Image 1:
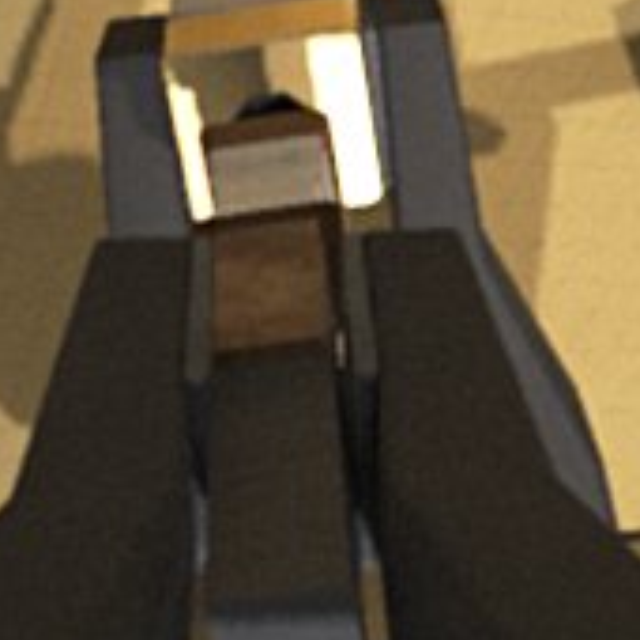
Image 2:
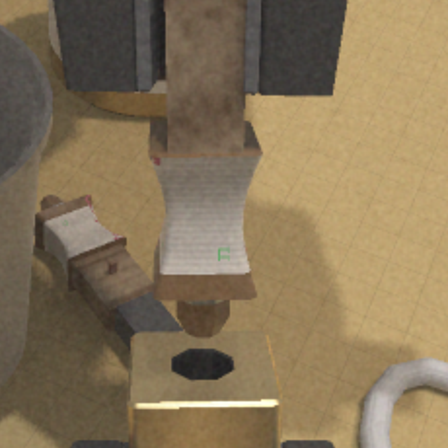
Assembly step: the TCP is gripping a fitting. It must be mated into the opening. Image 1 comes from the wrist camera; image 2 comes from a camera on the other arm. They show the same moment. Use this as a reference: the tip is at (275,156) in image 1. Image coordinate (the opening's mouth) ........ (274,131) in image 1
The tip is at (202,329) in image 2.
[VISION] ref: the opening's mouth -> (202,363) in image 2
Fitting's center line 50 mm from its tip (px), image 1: (287,581)
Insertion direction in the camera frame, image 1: [-0.01, -0.41, 0.91]
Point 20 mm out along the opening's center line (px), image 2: (203,195)
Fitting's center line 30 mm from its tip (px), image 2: (203,46)
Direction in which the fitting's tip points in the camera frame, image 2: [0.00, 0.87, 0.49]
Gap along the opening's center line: 4 mm
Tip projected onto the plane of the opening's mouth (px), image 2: (202,364)
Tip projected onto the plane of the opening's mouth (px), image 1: (274,132)
